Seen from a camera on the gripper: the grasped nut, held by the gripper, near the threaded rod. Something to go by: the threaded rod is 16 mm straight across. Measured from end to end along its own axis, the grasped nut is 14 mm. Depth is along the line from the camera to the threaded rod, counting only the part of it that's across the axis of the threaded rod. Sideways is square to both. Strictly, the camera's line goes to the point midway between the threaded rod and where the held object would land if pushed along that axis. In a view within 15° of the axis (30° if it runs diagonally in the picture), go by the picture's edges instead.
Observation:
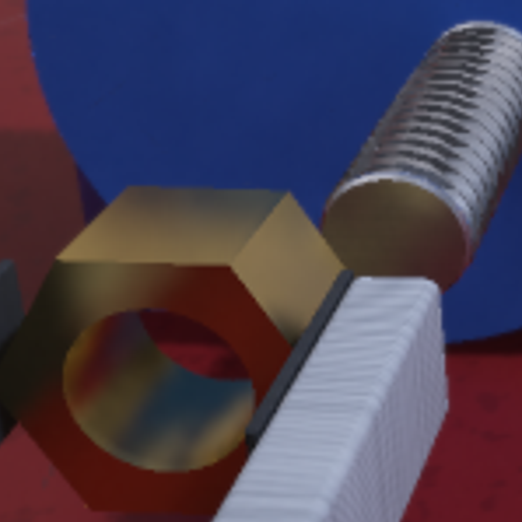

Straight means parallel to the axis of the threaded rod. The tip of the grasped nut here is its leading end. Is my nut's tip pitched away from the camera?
Yes.
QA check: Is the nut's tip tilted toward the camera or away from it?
The tip is tilted 2° away from the camera.
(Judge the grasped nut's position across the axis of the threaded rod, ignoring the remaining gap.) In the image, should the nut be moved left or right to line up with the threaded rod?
Right
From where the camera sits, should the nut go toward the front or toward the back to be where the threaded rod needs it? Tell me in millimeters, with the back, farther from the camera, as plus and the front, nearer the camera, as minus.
-8 mm
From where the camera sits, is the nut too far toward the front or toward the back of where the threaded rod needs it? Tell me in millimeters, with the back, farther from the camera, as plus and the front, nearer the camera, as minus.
+8 mm
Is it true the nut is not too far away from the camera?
No
